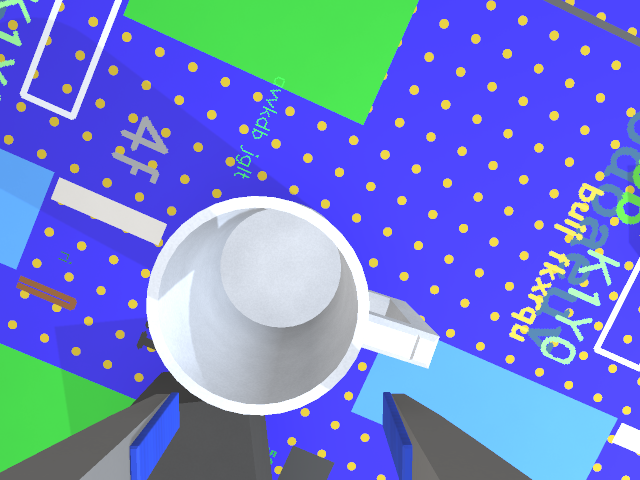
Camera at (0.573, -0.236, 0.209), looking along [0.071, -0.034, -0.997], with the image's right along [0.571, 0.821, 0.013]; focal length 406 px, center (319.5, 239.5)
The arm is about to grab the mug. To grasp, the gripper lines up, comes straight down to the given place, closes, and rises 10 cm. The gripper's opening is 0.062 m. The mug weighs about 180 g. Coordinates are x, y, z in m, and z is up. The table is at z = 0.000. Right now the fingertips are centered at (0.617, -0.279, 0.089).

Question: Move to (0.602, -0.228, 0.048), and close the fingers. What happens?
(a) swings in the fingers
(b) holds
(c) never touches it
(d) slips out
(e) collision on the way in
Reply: b

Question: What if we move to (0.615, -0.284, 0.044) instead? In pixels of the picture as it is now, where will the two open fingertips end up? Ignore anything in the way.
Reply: (203, 357) and (352, 357)

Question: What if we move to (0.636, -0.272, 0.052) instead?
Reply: (254, 389) and (408, 389)

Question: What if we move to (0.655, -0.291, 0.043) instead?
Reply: (246, 440) and (391, 440)

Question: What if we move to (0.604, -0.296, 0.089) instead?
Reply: (108, 405) and (312, 405)
